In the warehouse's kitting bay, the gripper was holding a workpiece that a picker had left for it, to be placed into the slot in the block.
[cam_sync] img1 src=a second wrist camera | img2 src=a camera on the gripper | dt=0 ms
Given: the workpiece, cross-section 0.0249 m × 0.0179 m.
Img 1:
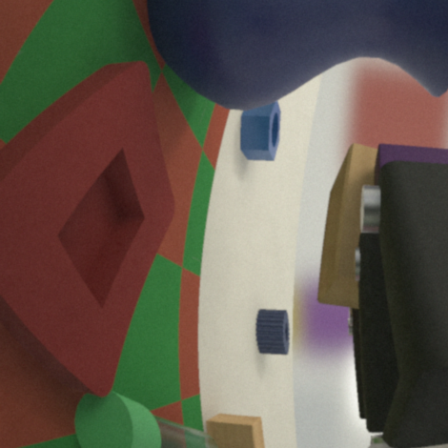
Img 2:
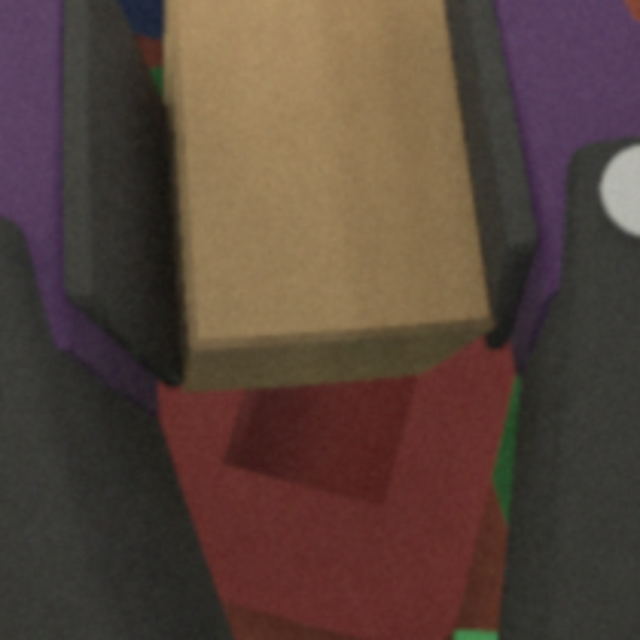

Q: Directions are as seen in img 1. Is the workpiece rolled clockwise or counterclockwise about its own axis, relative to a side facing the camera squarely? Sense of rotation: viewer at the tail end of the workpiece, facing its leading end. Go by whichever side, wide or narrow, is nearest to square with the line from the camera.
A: Clockwise
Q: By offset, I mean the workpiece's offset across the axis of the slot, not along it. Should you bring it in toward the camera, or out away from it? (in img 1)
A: In toward the camera
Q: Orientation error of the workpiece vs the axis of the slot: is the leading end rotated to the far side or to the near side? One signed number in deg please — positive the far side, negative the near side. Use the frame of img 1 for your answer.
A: -9
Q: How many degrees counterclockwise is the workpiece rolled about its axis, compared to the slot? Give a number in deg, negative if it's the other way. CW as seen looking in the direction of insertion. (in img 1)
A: 21
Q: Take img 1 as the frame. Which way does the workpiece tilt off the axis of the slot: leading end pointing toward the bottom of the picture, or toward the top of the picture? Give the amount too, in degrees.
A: Up, 9°
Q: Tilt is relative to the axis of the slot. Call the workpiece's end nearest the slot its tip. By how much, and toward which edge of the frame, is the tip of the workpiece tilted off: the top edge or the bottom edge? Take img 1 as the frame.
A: 9° toward the top edge
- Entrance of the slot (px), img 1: [107, 225]
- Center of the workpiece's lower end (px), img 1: [331, 224]
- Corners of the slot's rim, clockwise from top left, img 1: [122, 147], [145, 217], [102, 309], [57, 235]
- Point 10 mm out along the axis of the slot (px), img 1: [145, 228]
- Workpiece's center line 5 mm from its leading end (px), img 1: [357, 230]
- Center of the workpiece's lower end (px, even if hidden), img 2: [288, 224]
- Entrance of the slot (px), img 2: [332, 378]
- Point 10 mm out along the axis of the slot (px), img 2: [324, 360]
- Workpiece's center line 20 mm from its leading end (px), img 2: [324, 136]
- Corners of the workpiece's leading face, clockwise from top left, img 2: [170, 83], [377, 77], [414, 368], [189, 386]
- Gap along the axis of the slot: 47.2 mm
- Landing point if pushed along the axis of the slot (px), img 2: [333, 354]
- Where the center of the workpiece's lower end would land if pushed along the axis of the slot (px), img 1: [112, 213]
